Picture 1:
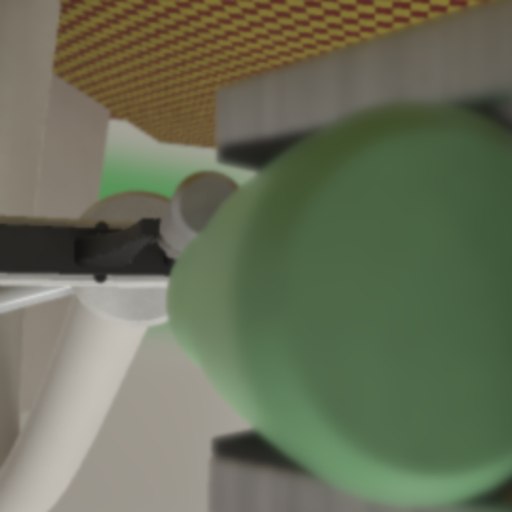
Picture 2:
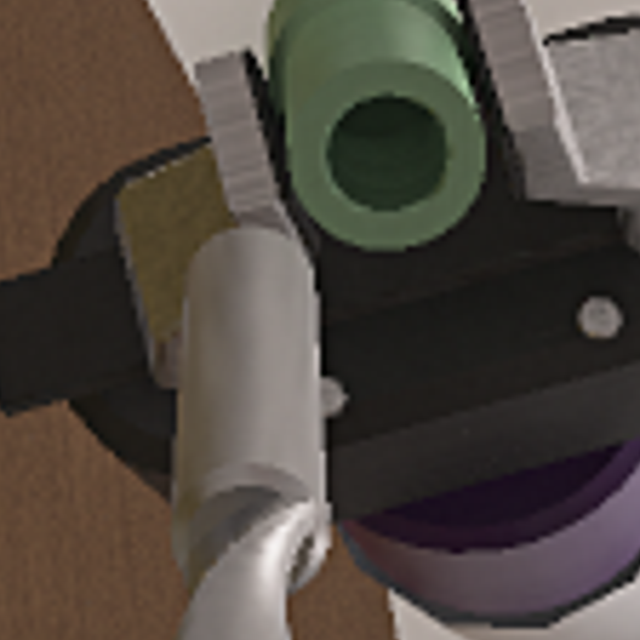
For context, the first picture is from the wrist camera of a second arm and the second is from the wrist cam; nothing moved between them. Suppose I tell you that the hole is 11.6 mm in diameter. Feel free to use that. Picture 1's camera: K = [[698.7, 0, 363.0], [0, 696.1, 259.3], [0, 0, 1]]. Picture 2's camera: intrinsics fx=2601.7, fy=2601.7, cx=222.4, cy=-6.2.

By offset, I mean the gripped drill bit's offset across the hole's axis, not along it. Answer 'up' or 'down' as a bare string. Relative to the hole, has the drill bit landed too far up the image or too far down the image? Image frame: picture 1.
up
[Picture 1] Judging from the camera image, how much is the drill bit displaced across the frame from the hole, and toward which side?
0.6 mm toward the left
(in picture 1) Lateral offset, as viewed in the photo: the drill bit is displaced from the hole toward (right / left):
Left
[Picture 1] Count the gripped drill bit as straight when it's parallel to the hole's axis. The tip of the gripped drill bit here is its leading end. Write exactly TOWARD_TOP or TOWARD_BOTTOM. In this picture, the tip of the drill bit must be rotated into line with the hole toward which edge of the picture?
TOWARD_TOP
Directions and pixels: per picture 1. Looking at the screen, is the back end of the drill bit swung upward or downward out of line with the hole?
upward
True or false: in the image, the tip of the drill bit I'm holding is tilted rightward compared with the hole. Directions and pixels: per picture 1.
False
